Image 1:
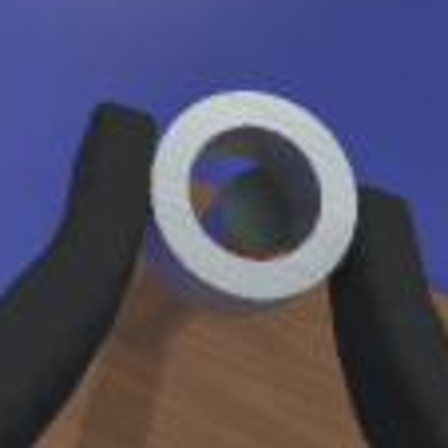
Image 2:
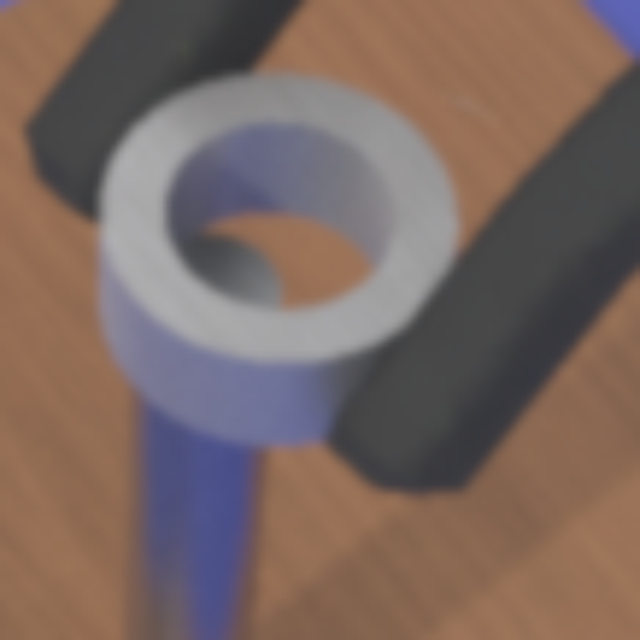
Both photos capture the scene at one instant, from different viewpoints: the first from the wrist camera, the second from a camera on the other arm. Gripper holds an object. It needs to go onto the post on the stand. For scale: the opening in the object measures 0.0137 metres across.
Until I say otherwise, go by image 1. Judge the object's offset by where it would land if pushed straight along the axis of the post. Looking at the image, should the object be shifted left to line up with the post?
No
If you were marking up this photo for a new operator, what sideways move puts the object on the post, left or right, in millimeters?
Right, 3.9 mm
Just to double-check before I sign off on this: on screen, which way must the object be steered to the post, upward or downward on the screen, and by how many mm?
Upward, 1.3 mm
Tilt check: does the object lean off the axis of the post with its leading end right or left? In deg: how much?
0.1° right
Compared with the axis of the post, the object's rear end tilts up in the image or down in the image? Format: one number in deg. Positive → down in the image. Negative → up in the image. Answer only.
0.0
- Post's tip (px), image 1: (264, 208)
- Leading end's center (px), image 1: (229, 217)
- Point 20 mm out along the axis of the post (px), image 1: (328, 148)
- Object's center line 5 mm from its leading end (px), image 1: (243, 203)
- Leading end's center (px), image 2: (272, 304)
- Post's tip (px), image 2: (207, 292)
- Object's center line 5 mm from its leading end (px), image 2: (276, 256)
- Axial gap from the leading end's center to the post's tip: 0.4 mm
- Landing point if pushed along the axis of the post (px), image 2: (272, 308)
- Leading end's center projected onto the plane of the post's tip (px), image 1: (228, 218)
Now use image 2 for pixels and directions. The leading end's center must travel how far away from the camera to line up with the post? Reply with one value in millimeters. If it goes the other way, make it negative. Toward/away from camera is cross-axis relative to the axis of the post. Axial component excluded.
0.8
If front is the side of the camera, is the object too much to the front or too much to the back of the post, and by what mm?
Too much to the front, 0.8 mm.
